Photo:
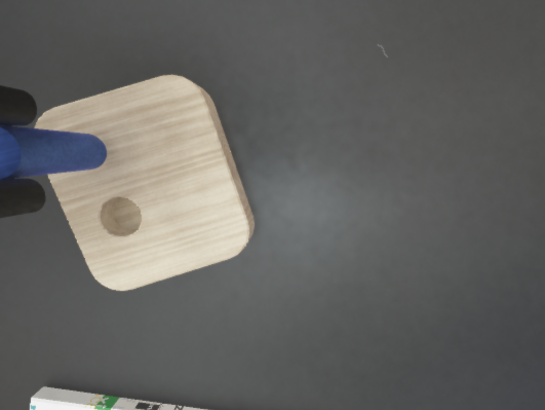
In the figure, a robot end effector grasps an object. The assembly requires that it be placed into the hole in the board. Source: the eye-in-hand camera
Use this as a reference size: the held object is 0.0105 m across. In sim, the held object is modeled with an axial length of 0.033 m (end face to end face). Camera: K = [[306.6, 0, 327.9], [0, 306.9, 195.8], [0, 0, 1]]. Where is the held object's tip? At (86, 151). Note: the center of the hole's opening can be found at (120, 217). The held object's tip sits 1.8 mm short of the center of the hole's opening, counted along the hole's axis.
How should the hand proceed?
Swing the object's rear end 7° to the far side, pivoting on its tip. Move the object 0.0206 m toward the bottom of the picture and 0.0036 m to the near side. Then guide it straight in.
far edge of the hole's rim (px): (100, 220)
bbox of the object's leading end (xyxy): [65, 133, 106, 169]
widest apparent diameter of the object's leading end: 42 px
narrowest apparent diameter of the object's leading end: 36 px
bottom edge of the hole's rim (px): (125, 236)
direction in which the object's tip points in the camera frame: [-0.20, -0.14, 0.97]
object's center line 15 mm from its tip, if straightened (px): (42, 151)
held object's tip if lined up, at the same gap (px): (116, 218)
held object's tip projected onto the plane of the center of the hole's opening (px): (90, 151)
